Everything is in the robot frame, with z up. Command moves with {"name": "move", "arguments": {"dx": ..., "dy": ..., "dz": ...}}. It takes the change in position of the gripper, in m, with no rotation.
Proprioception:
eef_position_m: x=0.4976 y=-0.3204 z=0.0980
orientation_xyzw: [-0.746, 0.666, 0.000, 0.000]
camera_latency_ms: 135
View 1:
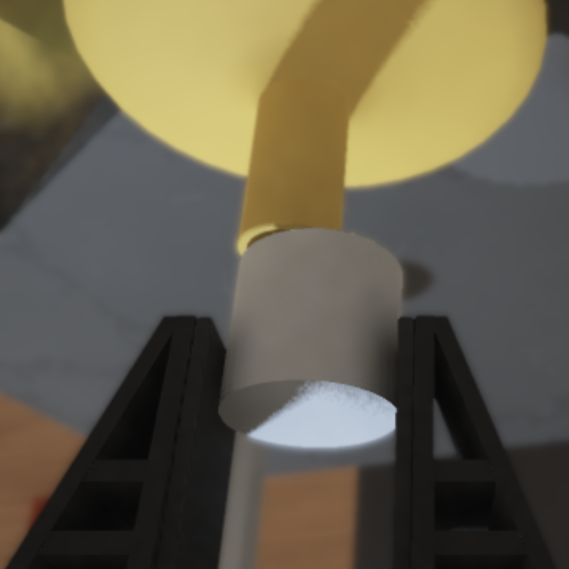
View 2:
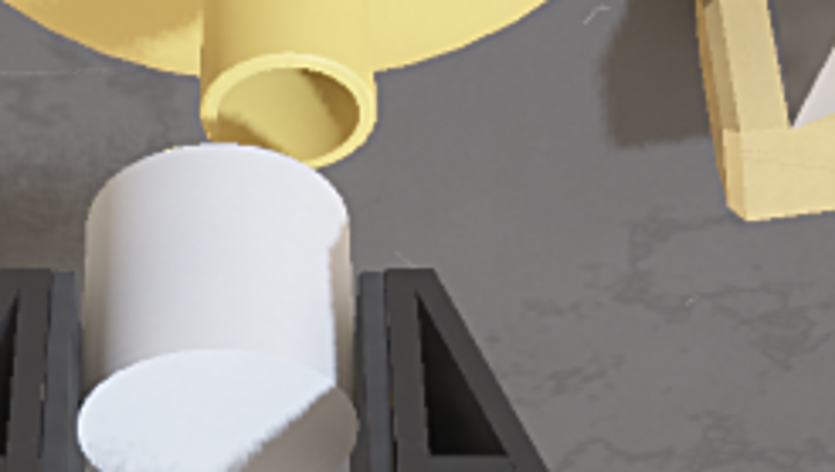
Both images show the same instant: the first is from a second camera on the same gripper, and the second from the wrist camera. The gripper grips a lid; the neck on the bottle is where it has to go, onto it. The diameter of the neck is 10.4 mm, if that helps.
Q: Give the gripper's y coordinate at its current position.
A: -0.3204
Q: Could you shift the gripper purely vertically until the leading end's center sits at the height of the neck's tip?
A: {"name": "move", "arguments": {"dx": 0.0000, "dy": 0.0000, "dz": -0.0048}}
